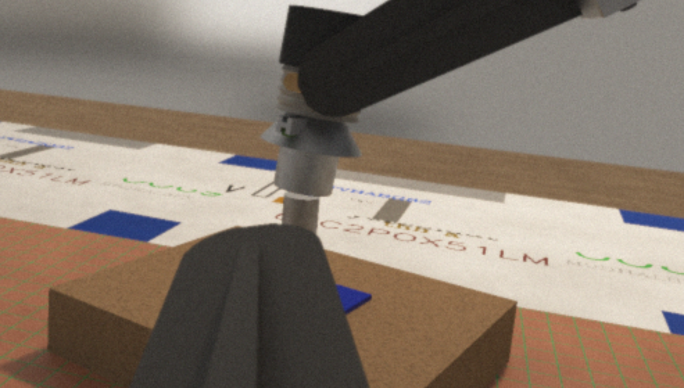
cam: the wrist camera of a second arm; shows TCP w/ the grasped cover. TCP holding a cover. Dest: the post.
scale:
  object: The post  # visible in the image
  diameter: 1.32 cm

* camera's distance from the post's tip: 28.4 cm
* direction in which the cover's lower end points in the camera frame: [-0.16, 0.97, 0.16]
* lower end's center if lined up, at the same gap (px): (303, 175)
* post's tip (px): (301, 195)
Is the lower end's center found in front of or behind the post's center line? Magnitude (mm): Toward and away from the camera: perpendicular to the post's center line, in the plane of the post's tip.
21.4 mm in front
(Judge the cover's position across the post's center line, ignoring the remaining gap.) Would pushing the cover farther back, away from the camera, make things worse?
No
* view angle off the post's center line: 76°
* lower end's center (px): (302, 188)
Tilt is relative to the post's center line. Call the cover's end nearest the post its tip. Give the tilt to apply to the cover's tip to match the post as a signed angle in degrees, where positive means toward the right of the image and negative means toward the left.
+6°
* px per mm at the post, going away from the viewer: 0.6
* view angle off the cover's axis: 79°
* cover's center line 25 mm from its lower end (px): (316, 116)
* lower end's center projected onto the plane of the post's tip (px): (300, 210)
